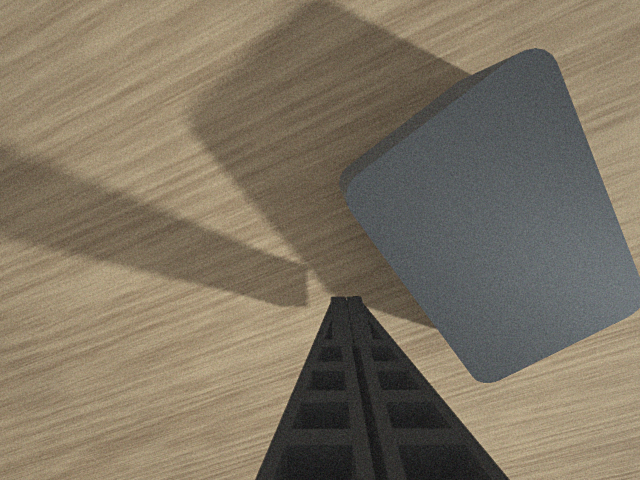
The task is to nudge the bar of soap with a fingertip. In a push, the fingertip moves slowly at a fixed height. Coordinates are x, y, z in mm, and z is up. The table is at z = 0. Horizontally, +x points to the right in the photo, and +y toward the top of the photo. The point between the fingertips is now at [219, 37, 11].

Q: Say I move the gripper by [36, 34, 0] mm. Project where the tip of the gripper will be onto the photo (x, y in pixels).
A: [451, 234]

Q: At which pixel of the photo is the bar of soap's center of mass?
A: [479, 238]

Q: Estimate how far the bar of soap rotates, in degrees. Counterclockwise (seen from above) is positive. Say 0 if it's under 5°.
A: -19

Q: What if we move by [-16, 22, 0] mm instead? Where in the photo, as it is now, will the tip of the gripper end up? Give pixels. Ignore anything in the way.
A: [304, 266]

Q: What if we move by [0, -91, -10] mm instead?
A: [338, 445]

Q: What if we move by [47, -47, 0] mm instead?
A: [444, 403]

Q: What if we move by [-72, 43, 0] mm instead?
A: [136, 211]

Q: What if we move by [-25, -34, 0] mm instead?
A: [286, 383]

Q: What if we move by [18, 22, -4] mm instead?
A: [392, 261]
